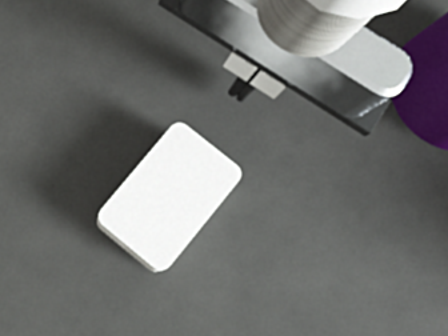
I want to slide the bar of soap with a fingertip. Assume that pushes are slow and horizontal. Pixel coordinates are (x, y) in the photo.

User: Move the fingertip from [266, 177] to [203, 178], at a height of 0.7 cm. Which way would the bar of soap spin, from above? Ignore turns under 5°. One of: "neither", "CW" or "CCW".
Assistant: CCW
